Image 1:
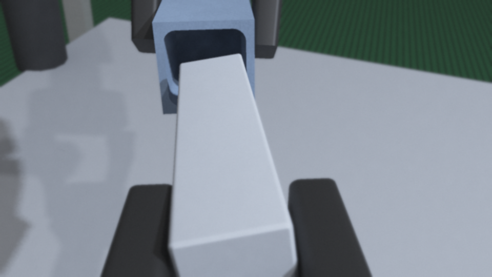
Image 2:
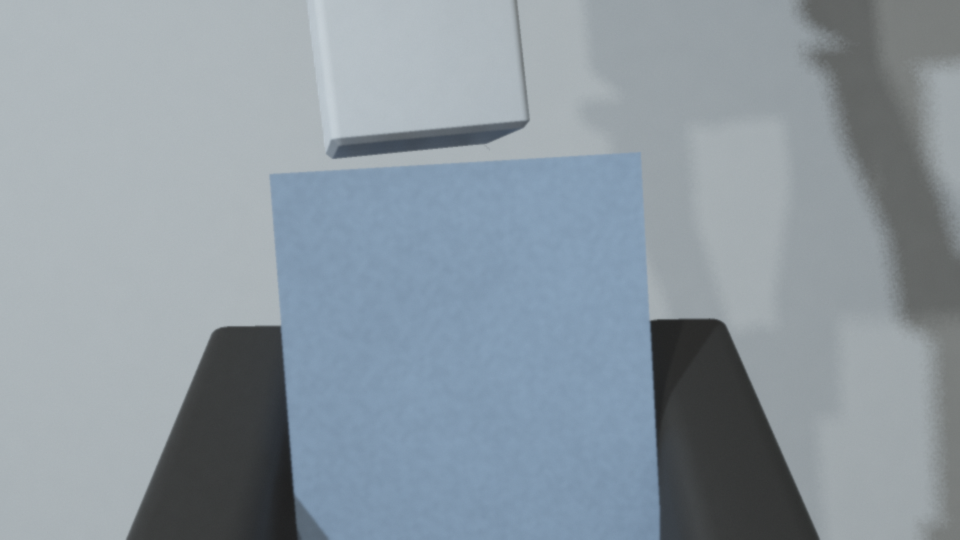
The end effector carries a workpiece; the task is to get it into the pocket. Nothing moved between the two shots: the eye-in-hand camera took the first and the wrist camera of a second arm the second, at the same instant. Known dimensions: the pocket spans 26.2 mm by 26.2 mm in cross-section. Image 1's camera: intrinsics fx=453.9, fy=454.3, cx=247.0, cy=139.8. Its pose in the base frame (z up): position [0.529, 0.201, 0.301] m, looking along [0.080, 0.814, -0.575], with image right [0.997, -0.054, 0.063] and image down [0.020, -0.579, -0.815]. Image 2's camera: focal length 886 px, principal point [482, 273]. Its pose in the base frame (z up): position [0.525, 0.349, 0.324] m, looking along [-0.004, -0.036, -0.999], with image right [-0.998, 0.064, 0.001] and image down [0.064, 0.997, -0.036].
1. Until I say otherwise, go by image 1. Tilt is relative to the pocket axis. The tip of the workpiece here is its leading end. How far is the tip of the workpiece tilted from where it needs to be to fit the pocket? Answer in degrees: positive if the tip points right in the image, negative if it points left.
-2.8°
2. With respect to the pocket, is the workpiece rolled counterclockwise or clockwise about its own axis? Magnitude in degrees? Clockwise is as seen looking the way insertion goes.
7.1 degrees counterclockwise
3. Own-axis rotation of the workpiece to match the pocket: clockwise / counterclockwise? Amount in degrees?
7.1 degrees clockwise
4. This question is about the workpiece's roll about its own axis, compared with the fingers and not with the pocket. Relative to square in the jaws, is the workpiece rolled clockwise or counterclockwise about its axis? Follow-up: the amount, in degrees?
7.1 degrees counterclockwise
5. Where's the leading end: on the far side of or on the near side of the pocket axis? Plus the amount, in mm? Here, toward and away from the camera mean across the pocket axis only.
4.6 mm to the far side
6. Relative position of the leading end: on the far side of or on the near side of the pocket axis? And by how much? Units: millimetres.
4.6 mm to the far side
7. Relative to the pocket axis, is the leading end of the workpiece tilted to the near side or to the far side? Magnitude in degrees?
0.9 degrees to the far side
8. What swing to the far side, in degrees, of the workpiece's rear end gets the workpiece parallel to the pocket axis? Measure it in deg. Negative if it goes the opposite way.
0.9
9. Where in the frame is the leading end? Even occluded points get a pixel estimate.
[215, 86]
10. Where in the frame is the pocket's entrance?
[206, 69]
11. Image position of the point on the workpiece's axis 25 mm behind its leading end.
[219, 120]
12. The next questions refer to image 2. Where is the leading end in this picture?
[421, 144]
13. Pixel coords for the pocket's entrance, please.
[450, 173]
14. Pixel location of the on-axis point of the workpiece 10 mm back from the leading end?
[410, 50]
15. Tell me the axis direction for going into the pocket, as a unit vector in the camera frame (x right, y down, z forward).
[0.06, 1.00, 0.06]
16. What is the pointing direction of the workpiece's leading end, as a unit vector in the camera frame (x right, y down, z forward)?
[0.11, 0.99, 0.08]
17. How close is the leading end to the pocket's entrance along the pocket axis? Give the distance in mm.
3.5 mm
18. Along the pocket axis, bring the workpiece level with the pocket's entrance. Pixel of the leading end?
[423, 177]
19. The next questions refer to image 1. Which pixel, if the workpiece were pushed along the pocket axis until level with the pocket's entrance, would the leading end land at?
[215, 82]
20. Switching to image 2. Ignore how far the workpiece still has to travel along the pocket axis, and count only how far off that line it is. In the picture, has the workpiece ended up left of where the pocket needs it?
Yes
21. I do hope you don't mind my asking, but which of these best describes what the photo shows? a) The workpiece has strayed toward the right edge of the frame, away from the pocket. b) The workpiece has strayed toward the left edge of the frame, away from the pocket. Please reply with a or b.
b
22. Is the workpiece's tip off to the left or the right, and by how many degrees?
The right, 2.8°
